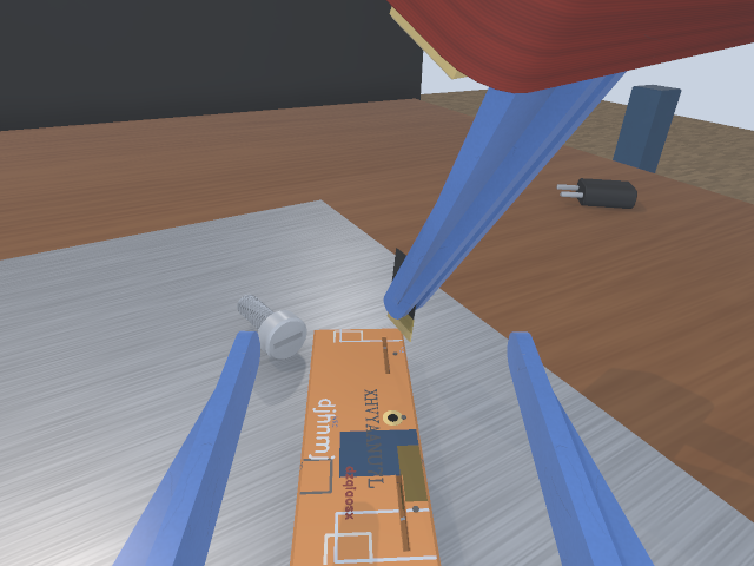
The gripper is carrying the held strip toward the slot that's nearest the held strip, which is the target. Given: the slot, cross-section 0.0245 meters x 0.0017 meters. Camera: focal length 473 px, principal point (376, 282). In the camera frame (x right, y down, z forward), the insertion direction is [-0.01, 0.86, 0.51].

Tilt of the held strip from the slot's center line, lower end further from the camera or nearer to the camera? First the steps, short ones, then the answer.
Lower end at (398, 328)
10 mm back along its center line: (401, 306)
If it were straight, that would be at (399, 308)
The difference has a component of 2.2 px further from the camera
At about 1.35 px/mm, that's 2.2 / 1.35 = 1.6 mm
Its tail end leans asin(1.6 / 10) = 9° that way, so its lower end points nearer to the camera
Final answer: nearer
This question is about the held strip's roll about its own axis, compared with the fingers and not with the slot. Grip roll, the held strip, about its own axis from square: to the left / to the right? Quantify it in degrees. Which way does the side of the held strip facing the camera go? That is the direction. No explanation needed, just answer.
left, 19 degrees
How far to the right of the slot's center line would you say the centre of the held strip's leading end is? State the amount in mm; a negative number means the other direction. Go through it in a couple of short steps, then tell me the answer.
Lower end at (398, 328), slot at (386, 354)
Gap along the axis ≈ 13.5 mm
Pushed straight in, it lands at (397, 353)
Its miss has a component of 11.2 px to the right
Scale that way ≈ 2.3 px/mm
Offset = 11.2 / 2.3 = 4.9 mm
Final answer: +4.9
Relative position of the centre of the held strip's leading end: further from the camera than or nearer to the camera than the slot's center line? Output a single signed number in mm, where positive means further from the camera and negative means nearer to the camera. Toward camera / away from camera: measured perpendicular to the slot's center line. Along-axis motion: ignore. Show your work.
Lower end at (398, 328), slot at (386, 354)
Gap along the axis ≈ 13.5 mm
Pushed straight in, it lands at (397, 353)
Its miss has a component of 0.9 px further from the camera
Scale that way ≈ 1.47 px/mm
Offset = 0.9 / 1.47 = 0.6 mm
Final answer: +0.6
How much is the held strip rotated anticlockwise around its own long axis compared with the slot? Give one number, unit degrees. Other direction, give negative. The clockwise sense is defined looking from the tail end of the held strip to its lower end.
+18
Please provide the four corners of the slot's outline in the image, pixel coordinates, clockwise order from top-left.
(382, 336), (386, 336), (390, 373), (385, 373)
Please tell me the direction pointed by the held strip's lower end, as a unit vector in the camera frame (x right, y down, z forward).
[-0.11, 0.93, 0.36]
